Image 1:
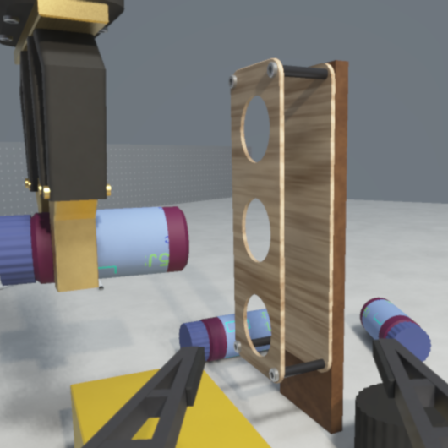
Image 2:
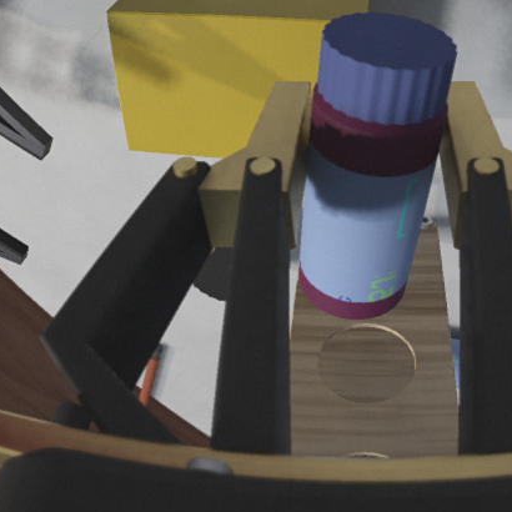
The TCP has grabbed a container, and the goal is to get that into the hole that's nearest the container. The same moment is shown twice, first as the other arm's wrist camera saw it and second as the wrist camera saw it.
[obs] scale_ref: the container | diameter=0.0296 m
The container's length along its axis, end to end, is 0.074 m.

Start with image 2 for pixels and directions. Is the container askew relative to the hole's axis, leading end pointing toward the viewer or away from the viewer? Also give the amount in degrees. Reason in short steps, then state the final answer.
Leading end at x=351, y=282
50 mm back along its center line: x=375, y=134
If it were straight, that would be at x=352, y=133
The difference has a component of 0.4 px away from the viewer
At about 2.47 px/mm, that's 0.4 / 2.47 = 0.2 mm
Its back end leans asin(0.2 / 50) = 0° that way
Final answer: 0°
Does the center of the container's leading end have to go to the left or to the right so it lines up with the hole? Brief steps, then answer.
Leading end at x=351, y=282, hole at x=366, y=361
Gap along the axis ≈ 39.0 mm
Pushed straight in, it lands at x=352, y=360
Its miss has a component of 14.5 px to the left
Scale that way ≈ 3.09 px/mm
Offset = 14.5 / 3.09 = 4.7 mm
Final answer: Right
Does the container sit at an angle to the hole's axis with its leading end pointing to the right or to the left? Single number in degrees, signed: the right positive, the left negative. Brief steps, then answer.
Leading end at x=351, y=282
50 mm back along its center line: x=375, y=134
If it were straight, that would be at x=352, y=133
The difference has a component of 23.0 px to the right
At about 4.46 px/mm, that's 23.0 / 4.46 = 5.2 mm
Its back end leans asin(5.2 / 50) = 6° that way, so its leading end points to the left
Final answer: -6
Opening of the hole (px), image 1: x=255, y=230
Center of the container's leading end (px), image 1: x=182, y=238
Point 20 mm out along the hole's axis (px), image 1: x=218, y=233
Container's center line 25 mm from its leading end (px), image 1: x=125, y=242
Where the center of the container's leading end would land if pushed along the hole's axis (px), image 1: x=259, y=232
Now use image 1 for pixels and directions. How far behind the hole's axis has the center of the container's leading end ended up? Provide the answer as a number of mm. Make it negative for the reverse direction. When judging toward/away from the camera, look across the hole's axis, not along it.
-4.6
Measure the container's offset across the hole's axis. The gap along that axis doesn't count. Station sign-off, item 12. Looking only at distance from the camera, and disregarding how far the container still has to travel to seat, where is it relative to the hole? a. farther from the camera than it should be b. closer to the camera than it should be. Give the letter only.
b
